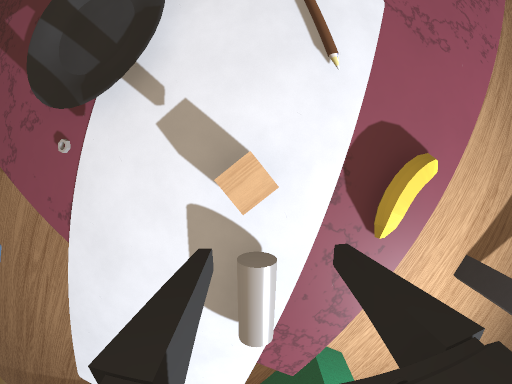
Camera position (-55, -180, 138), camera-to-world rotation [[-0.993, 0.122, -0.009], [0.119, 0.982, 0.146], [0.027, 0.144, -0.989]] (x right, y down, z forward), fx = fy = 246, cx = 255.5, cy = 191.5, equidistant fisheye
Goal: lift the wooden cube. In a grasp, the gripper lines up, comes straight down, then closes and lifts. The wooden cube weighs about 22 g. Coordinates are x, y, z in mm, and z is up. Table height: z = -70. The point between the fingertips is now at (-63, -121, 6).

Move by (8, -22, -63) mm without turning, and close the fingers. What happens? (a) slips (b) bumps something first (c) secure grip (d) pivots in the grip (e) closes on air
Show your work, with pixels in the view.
Open fingertips: (210, 202) and (298, 201)
Their height above the table: 13 mm
Way in: clear.
The fingers overlap it by 20 mm from their tips.
They meet a corner or a slope.
That's too steep for friction to hold.
Answer: a

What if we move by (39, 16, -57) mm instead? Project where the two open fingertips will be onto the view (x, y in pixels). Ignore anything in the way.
(180, 252) and (266, 252)

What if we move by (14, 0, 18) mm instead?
(182, 274) and (319, 271)
